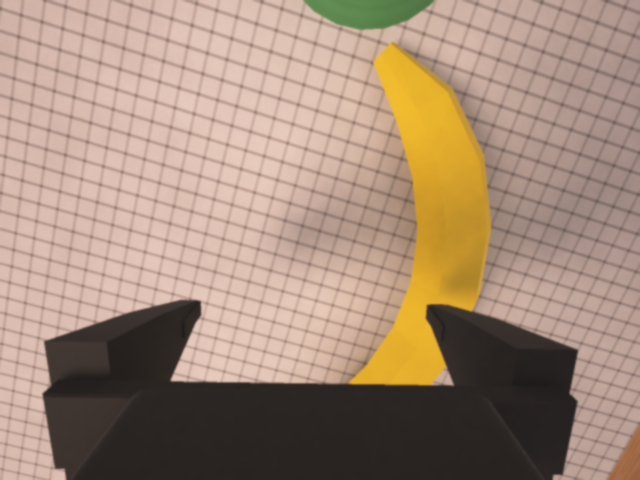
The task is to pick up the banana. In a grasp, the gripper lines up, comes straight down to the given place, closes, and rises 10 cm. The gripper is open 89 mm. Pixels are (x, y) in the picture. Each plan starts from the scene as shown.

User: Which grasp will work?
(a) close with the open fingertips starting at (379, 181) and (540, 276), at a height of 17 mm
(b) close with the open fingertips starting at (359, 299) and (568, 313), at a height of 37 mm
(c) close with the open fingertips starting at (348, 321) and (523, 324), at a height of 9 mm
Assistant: (c)

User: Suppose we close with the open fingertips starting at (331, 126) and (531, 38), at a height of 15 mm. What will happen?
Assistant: It slips out of the fingers as they lift.

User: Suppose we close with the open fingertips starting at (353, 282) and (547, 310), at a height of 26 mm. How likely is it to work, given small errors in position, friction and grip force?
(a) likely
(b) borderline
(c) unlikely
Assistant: b
